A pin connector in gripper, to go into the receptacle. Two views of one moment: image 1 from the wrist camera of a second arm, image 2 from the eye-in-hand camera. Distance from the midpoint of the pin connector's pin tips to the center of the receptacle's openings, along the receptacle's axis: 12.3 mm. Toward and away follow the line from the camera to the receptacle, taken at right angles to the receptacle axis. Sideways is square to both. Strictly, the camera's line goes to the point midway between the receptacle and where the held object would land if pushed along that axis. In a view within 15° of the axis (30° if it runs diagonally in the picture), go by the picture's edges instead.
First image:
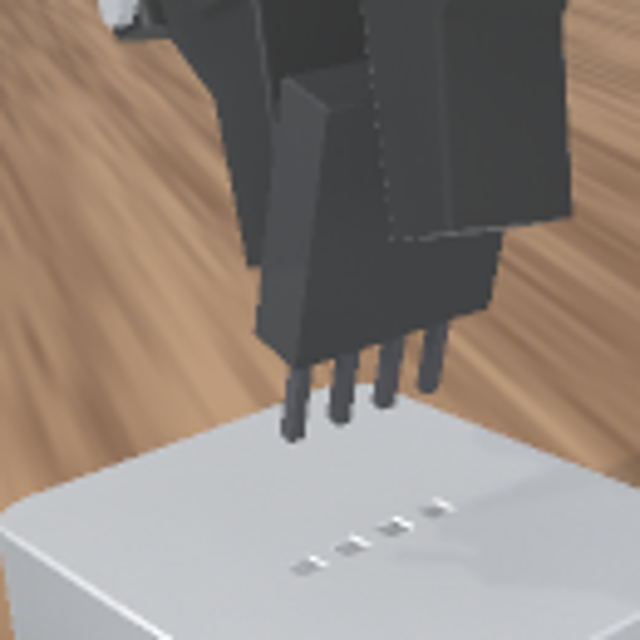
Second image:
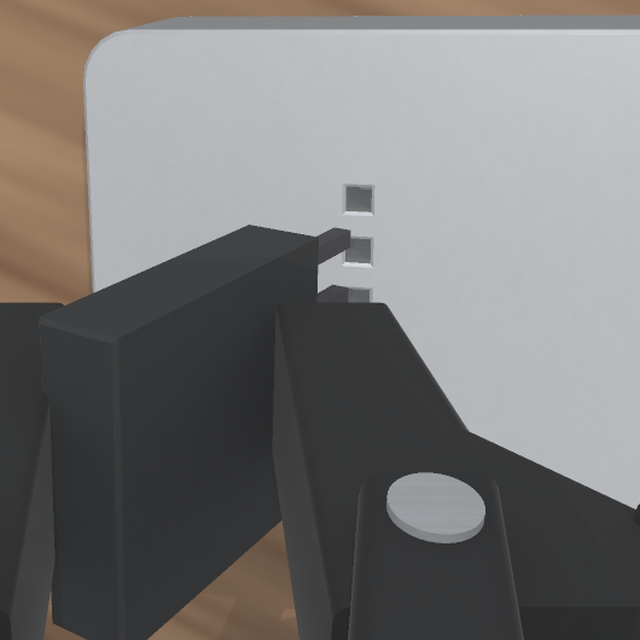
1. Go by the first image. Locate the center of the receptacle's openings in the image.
x=371, y=536
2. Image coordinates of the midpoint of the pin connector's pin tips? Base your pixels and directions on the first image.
x=361, y=412
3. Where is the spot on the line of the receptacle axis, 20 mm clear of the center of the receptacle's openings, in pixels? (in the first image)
x=354, y=333
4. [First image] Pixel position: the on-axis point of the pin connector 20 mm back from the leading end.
x=389, y=222
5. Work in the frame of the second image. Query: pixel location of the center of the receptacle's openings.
x=357, y=277
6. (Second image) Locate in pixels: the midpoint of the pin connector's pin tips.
x=339, y=322
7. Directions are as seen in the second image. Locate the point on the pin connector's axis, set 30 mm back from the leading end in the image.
x=124, y=463
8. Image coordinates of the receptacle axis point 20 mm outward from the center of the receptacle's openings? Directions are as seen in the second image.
x=320, y=352
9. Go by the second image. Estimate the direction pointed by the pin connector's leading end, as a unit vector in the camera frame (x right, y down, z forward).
[0.58, -0.22, 0.78]
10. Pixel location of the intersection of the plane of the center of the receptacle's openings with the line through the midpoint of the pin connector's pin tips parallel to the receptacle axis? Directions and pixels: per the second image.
x=359, y=279
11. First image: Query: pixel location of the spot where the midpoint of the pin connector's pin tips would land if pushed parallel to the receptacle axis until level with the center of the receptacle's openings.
x=371, y=534
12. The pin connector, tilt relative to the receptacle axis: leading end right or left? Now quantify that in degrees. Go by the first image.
Left, 11°
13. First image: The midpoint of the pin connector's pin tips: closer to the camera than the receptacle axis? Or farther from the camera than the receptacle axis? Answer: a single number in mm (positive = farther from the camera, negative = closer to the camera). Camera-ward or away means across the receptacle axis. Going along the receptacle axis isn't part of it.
0.4
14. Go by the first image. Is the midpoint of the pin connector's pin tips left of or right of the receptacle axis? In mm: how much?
0.0 mm
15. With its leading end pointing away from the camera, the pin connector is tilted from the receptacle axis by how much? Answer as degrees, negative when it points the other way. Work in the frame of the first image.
14
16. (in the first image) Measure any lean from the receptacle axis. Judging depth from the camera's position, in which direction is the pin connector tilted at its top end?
Toward the camera's position
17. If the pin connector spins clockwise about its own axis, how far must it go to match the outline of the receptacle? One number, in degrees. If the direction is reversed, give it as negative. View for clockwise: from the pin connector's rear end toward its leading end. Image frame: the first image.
-1
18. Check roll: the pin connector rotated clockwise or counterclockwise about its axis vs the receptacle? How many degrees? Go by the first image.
Clockwise, 1°
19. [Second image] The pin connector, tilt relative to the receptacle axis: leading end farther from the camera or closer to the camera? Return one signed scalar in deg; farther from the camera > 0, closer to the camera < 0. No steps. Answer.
-8
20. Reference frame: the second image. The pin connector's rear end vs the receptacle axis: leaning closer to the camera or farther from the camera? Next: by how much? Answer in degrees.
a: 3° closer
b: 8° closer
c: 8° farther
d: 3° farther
c
